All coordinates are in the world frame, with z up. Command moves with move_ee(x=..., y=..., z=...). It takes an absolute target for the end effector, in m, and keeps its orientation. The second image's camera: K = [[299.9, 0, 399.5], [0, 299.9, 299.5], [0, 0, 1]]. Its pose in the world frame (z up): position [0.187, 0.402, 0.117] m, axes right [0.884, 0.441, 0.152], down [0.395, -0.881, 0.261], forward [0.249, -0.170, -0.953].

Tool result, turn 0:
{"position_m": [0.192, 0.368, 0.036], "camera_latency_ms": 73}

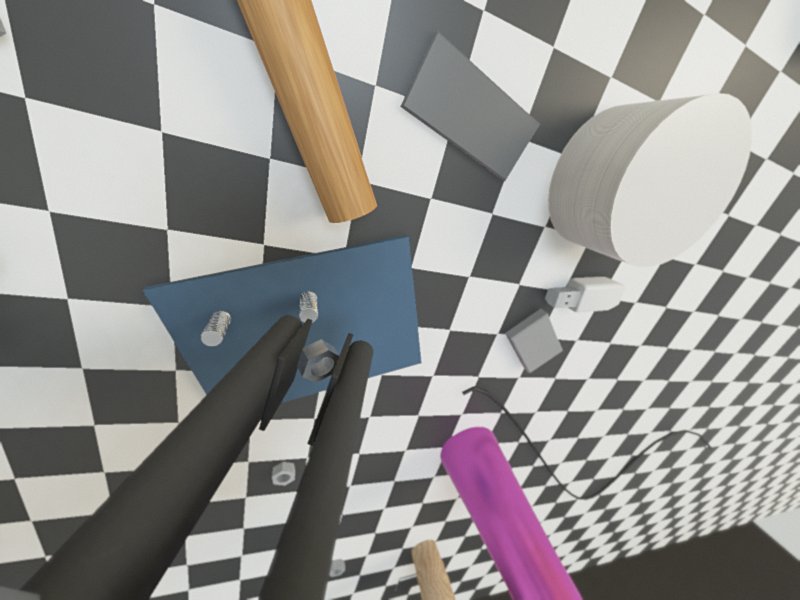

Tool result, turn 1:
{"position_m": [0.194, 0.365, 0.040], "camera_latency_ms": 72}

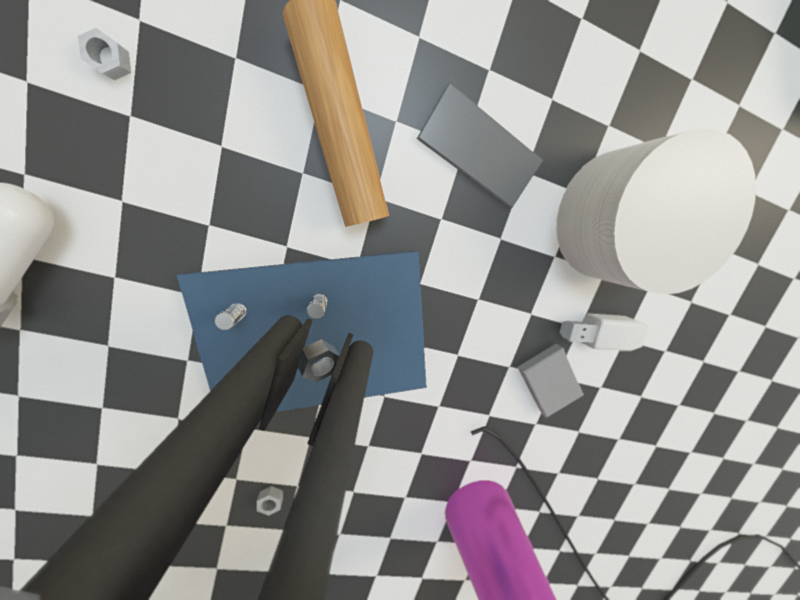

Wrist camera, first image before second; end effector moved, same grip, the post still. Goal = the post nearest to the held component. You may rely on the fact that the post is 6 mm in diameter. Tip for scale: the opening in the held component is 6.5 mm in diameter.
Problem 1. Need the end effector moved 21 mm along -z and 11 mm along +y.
move_ee(x=0.194, y=0.376, z=0.019)

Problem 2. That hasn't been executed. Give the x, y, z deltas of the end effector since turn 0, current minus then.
[0.002, -0.003, 0.004]
